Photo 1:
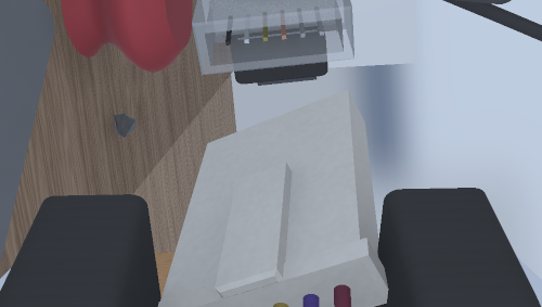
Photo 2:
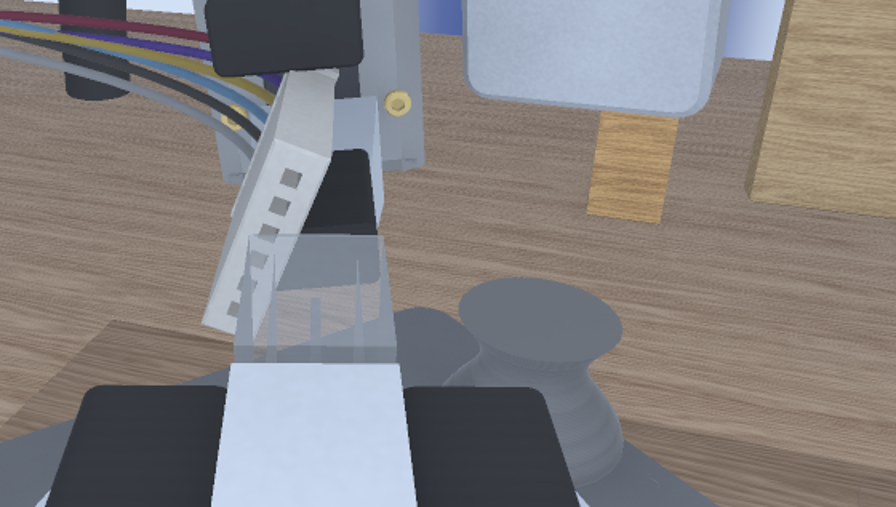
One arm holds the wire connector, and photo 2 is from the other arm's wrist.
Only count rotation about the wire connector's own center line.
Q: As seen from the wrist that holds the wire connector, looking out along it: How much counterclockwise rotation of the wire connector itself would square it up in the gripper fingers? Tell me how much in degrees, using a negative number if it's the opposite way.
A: -26.8

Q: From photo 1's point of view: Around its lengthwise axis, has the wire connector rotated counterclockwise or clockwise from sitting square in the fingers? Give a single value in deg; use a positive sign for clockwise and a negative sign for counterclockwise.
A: -26.8

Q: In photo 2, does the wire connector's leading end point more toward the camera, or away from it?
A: Toward

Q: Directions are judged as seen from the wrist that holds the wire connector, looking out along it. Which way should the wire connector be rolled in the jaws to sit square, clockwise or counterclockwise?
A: Clockwise
